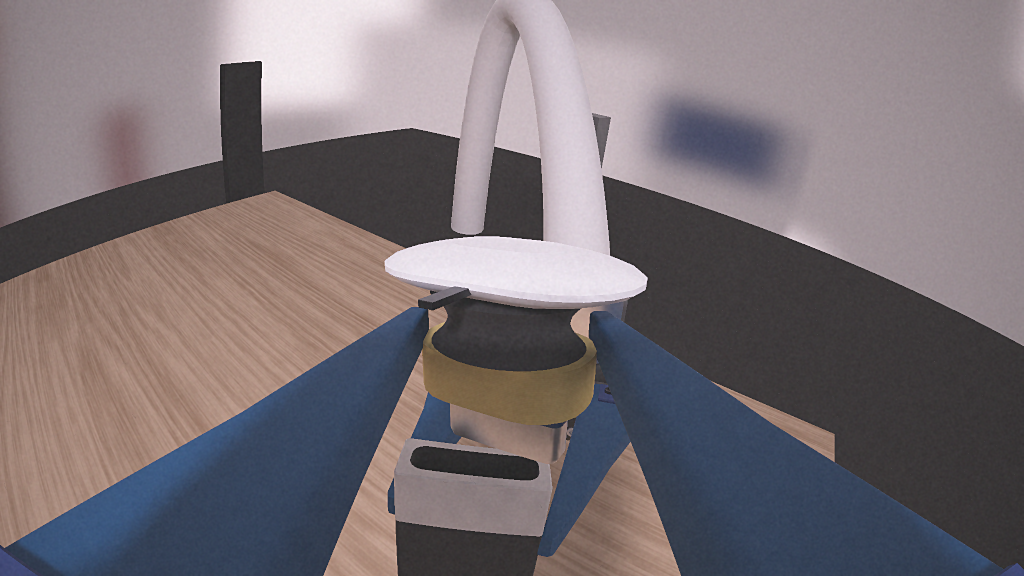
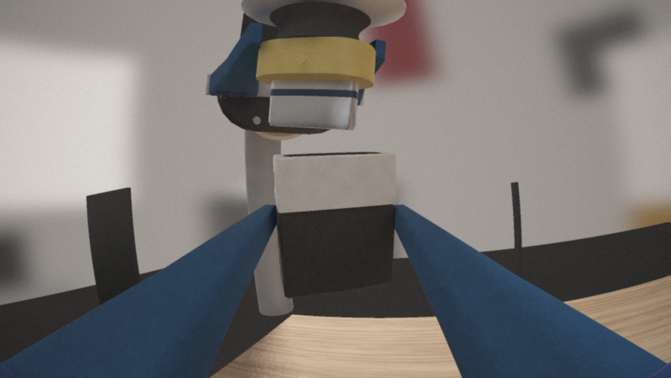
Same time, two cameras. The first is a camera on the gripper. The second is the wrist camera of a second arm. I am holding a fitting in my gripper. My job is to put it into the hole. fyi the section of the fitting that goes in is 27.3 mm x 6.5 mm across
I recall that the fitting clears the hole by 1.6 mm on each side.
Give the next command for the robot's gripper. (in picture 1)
Tilt the fitting's rear end 5 deg to the right, pivoting on its tip. Twist it 28 deg anticlockwise, as seen from its rear end. Shift the fitting 6 mm to the left and 2 mm further from the camera. Then push it straight in.
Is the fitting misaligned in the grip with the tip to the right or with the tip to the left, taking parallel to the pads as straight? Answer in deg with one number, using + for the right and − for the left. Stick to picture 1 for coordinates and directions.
0
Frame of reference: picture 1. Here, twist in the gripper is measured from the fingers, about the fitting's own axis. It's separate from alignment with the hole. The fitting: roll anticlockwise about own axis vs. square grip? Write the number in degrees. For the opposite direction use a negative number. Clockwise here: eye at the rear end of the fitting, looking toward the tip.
-28
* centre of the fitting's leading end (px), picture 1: [505, 442]
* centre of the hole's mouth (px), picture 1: [475, 463]
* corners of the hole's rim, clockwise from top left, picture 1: [415, 444], [538, 457], [540, 481], [407, 467]
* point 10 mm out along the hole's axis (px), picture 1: [478, 428]
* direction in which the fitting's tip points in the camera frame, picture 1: [-0.02, 0.97, 0.25]
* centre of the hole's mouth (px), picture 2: [333, 153]
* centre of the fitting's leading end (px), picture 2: [310, 127]
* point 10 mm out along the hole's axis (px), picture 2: [332, 121]
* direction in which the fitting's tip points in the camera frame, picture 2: [-0.07, 0.98, 0.16]
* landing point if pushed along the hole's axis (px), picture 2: [311, 154]
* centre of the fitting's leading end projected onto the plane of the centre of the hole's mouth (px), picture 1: [501, 471]
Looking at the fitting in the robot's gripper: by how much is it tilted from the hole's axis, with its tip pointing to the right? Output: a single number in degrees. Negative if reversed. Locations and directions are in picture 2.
-5
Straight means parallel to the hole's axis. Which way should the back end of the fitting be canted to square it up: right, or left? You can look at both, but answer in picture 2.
It should be canted left.
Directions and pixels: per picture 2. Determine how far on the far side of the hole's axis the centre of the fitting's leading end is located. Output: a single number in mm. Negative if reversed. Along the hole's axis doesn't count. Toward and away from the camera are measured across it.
1
